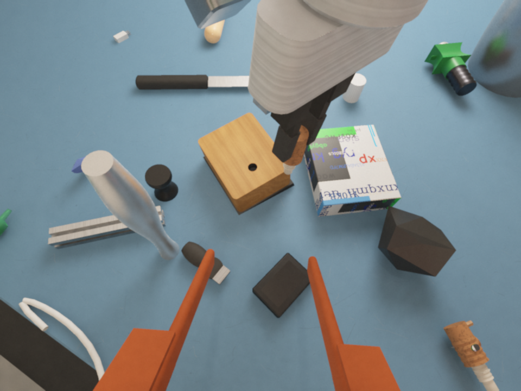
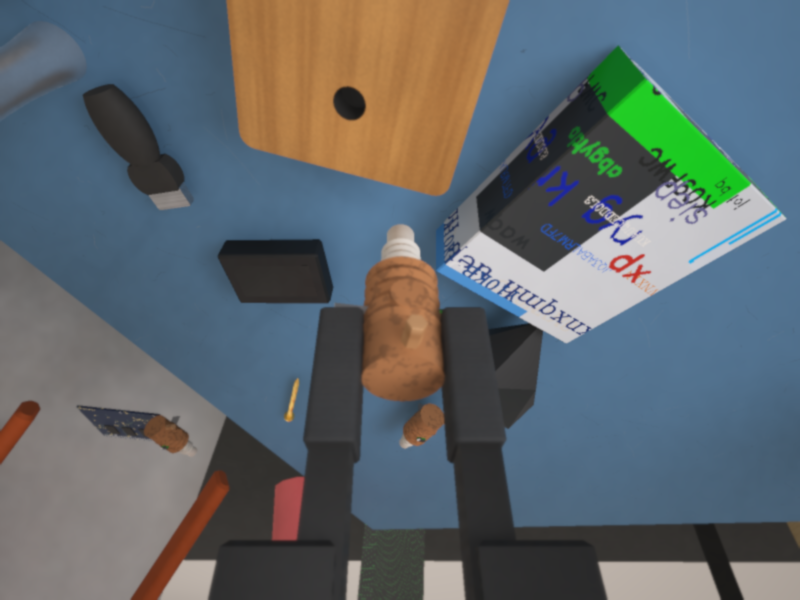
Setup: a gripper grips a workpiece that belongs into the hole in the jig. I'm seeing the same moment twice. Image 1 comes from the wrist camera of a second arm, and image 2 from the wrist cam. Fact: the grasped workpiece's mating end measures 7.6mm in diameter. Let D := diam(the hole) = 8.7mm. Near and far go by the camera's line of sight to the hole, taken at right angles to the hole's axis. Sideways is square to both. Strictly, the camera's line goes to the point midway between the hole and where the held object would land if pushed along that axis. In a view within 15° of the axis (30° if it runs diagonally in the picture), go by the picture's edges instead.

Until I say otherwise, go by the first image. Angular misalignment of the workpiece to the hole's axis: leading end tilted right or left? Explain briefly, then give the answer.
Leading end at [287, 171]
10 mm back along its center line: [289, 164]
If it were straight, that would be at [288, 165]
The difference has a component of 1.7 px right
At about 1.21 px/mm, that's 1.7 / 1.21 = 1.4 mm
Its rear end leans asin(1.4 / 10) = 8° that way, so its leading end points left
Final answer: left

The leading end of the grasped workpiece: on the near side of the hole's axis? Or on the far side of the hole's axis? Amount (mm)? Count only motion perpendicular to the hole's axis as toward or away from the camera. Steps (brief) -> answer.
The first image: leading end at [287, 171], hole at [252, 167]
The second image: leading end at [400, 234], hole at [349, 103]
Let g be the gap along the axis, d the offset away from the first image's camera, and s the offset to the right in the first image
s ≈ 31.0 mm
In the first image it looks -9.0 mm out along the axis: 0.49 g + 0.87 d - 0.1 s = -9.0
In the second image it looks 19.8 mm out along the axis: 0.46 g - 0.89 d + 0.05 s = 19.8
Solving: g = 12.7 mm, d = -13.9 mm
Final answer: near side, 13.9 mm

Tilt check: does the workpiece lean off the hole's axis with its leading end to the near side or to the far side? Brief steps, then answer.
Leading end at [287, 171]
10 mm back along its center line: [289, 164]
If it were straight, that would be at [288, 165]
The difference has a component of 1.3 px to the far side
At about 1.06 px/mm, that's 1.3 / 1.06 = 1.2 mm
Its rear end leans asin(1.2 / 10) = 7° that way, so its leading end points to the near side
Final answer: near side
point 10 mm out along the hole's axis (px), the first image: [251, 161]
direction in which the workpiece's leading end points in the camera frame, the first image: [-0.07, 0.51, 0.86]
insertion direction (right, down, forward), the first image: [0.07, 0.40, 0.92]
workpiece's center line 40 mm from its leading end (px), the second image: [402, 348]
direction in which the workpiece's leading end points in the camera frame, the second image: [0.00, -0.72, 0.70]
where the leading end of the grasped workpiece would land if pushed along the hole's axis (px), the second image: [407, 209]
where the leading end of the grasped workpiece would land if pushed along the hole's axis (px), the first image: [287, 177]

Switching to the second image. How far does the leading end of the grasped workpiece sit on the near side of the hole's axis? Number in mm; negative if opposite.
-22.3

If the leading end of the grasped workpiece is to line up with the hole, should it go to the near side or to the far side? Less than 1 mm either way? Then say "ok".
near side

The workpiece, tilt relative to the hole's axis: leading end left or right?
left

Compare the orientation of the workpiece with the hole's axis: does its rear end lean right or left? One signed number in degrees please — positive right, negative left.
10

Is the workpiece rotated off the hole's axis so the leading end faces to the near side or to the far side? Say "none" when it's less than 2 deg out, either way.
far side

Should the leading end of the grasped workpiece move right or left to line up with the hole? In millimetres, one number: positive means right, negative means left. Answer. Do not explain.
-25.6
